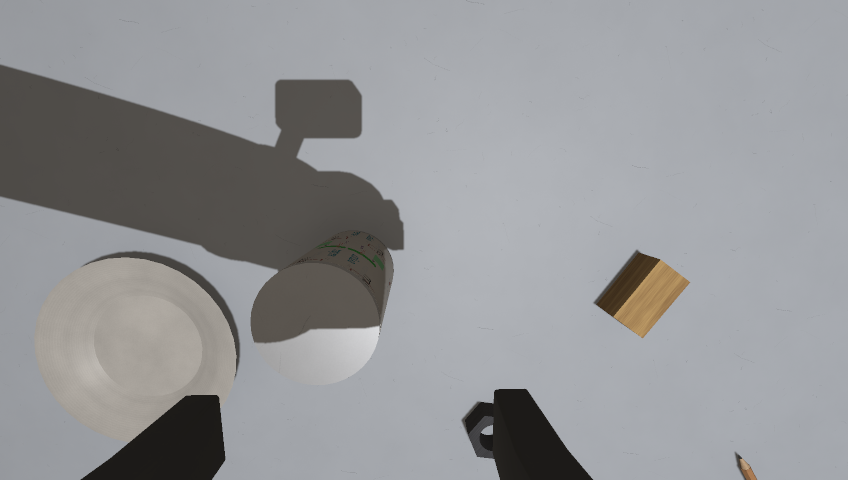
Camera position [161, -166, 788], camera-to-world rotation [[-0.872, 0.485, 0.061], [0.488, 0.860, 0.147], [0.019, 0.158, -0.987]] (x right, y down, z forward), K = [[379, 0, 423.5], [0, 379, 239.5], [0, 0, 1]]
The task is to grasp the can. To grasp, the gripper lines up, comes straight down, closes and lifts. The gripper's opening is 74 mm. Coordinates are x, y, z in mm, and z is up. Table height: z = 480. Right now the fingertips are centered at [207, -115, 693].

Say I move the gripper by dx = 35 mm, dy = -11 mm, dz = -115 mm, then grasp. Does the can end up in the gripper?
Yes.

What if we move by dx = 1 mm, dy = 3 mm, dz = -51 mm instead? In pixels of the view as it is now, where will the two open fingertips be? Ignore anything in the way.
[287, 354] and [469, 351]

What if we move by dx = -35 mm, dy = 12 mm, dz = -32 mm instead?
[371, 352] and [578, 348]
